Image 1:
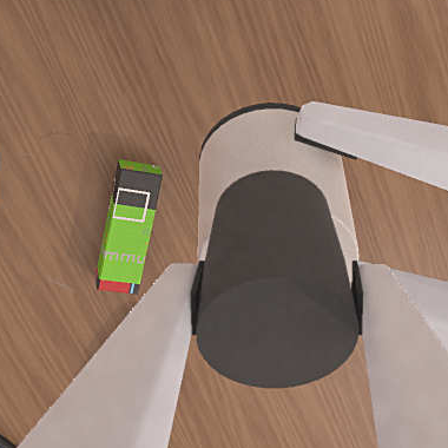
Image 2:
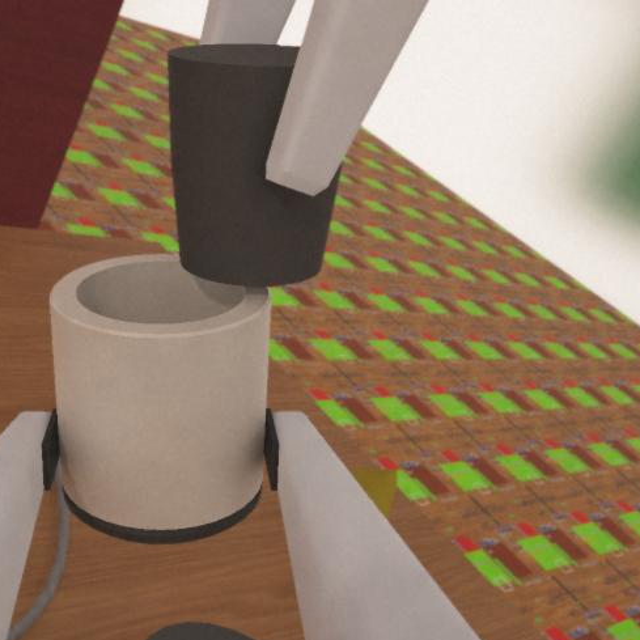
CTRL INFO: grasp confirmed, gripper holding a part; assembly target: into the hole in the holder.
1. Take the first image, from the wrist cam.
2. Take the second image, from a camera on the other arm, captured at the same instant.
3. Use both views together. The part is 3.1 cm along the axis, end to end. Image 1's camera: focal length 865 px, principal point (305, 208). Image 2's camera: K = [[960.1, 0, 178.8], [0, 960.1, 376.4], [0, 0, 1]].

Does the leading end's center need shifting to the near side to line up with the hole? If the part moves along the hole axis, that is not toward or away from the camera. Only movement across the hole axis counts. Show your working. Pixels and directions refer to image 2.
Image 2: leading end at (250, 262), hole at (160, 290)
Image 1: leading end at (272, 215), hole at (278, 264)
Let g be the gap along the axis, d the offset away from image 2's camera, and s the offset to the right in image 2
s ≈ 13.7 mm
In image 2 it looks 4.1 mm out along the axis: 0.93 g + 0.37 d - 0.02 s = 4.1
In image 1 it looks -0.5 mm across the axis (right is positive): -0.91 d + 0.41 s = -0.5
Solving: g = 2.0 mm, d = 6.7 mm
Final answer: Yes
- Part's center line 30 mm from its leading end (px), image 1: (277, 331)
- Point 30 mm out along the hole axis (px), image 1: (288, 381)
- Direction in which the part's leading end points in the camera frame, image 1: [-0.06, -0.63, 0.77]
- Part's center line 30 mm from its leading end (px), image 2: (261, 61)
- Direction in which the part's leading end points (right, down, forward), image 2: [-0.02, 0.91, 0.42]
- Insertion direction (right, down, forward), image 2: [0.00, 0.89, 0.45]
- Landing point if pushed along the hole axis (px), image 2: (250, 275)
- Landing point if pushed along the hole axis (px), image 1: (271, 208)
